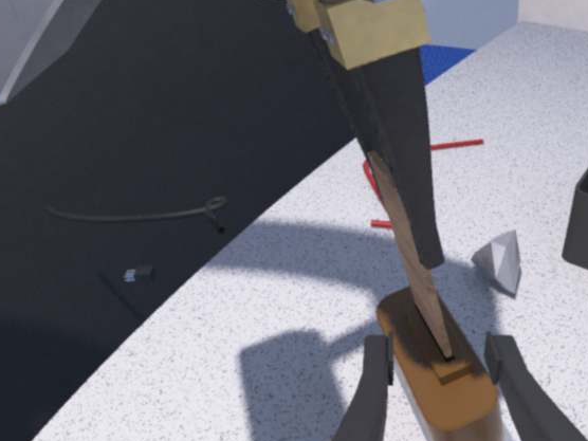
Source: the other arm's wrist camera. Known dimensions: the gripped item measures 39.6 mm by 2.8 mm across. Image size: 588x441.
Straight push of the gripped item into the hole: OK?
Yes. It's lined up and straight, so guide it straight in.

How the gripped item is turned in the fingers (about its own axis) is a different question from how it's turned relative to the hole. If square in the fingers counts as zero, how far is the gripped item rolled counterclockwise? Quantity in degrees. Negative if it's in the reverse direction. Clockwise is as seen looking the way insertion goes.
0.0

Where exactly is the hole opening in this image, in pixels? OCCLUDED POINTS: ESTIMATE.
(433, 330)

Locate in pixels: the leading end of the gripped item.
(432, 327)

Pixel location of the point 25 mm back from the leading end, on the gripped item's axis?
(421, 289)

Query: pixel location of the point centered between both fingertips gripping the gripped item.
(410, 231)

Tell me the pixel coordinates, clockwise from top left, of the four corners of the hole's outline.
(413, 305), (422, 301), (455, 358), (446, 363)

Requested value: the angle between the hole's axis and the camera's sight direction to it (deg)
42.4

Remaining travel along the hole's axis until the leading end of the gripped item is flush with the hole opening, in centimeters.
0.21 cm

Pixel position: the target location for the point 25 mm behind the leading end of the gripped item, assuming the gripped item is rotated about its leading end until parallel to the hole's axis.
(421, 289)

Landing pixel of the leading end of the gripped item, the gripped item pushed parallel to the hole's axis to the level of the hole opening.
(433, 330)

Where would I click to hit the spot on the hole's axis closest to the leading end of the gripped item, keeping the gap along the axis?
(432, 327)
